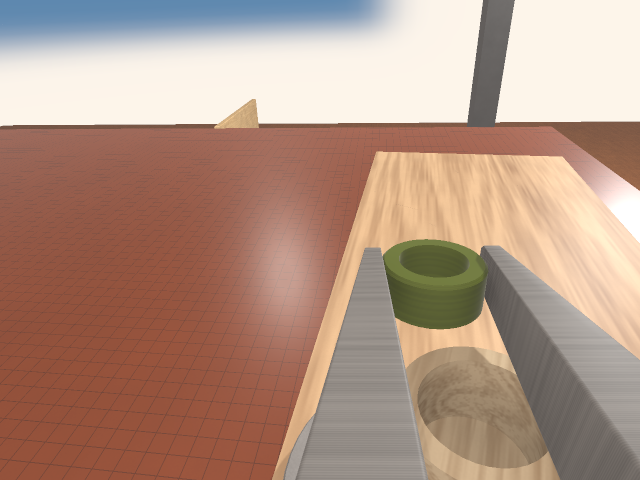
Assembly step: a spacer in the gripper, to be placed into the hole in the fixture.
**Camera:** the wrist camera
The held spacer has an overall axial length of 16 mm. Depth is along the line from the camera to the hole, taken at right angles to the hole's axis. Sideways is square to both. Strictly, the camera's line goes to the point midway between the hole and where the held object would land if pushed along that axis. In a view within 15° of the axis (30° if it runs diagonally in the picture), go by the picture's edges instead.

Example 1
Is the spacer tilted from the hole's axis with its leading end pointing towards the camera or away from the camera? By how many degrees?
Towards, 3.2°
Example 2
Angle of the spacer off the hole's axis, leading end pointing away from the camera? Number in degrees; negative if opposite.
-3.2
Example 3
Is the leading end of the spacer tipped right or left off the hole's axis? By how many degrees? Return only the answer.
Right, 1.0°
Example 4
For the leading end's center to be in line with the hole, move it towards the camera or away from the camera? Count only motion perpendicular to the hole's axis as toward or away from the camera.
Towards
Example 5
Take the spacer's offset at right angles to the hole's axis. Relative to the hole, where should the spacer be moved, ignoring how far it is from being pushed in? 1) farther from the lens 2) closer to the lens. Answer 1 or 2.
2
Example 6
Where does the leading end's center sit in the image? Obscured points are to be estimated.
[430, 298]
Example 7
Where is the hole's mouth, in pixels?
[483, 407]
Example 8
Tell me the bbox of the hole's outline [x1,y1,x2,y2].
[417, 360, 554, 468]
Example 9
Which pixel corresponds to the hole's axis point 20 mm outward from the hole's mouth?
[494, 356]
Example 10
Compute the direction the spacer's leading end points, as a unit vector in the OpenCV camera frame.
[0.03, 0.90, 0.43]
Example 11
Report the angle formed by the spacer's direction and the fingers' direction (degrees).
95.3°
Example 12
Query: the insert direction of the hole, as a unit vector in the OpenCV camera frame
[0.04, 0.88, 0.48]
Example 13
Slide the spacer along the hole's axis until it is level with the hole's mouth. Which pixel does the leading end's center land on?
[428, 313]
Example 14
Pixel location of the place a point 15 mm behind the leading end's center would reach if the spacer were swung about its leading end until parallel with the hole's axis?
[433, 264]
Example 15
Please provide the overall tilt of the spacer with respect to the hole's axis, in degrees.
3.4°
